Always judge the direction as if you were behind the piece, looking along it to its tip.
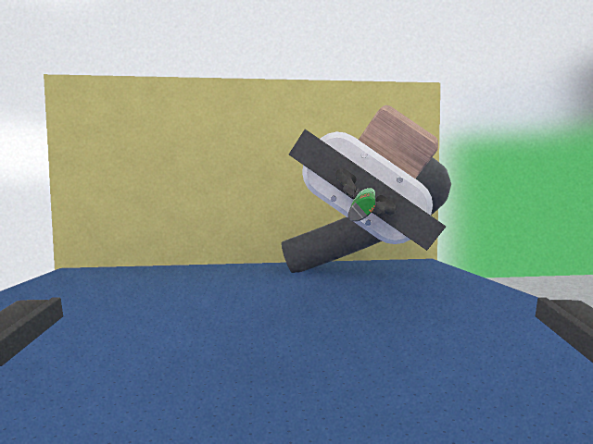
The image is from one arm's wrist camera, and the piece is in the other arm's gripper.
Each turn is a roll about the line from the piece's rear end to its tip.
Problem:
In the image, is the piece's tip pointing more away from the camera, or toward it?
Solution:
Toward
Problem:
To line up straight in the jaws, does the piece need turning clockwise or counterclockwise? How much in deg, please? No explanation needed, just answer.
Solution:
13 degrees clockwise
